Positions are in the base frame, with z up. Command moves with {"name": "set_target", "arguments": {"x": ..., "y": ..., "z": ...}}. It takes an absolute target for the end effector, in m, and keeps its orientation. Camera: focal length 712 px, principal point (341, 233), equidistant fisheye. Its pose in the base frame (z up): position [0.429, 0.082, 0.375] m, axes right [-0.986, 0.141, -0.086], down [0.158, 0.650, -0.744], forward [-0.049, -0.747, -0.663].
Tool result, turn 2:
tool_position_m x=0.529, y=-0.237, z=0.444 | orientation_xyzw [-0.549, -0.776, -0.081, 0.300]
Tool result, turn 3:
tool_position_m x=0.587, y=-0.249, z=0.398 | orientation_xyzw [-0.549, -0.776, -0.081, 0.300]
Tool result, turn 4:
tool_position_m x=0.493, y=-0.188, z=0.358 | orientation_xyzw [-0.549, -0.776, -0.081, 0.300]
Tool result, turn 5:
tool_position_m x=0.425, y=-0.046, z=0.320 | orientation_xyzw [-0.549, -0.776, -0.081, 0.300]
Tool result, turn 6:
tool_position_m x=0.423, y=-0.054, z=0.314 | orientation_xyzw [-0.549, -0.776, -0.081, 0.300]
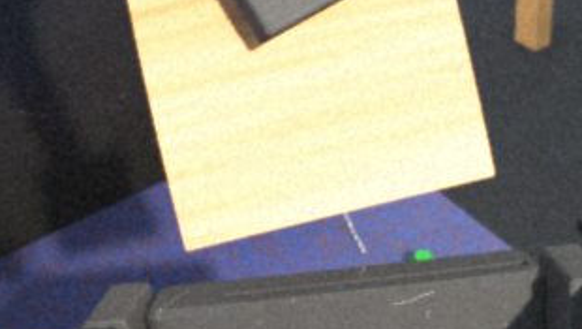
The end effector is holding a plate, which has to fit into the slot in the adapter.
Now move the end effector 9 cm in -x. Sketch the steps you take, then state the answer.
Now at x=0.423, y=-0.054, z=0.314
Move by x=-0.090, y=0.000, z=0.000
x: 0.423 - 0.090 = 0.333
y: -0.054 + 0.000 = -0.054
z: 0.314 + 0.000 = 0.314
Final answer: {"name": "set_target", "arguments": {"x": 0.333, "y": -0.054, "z": 0.314}}
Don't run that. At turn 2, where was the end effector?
x=0.529, y=-0.237, z=0.444
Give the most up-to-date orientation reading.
[-0.549, -0.776, -0.081, 0.300]
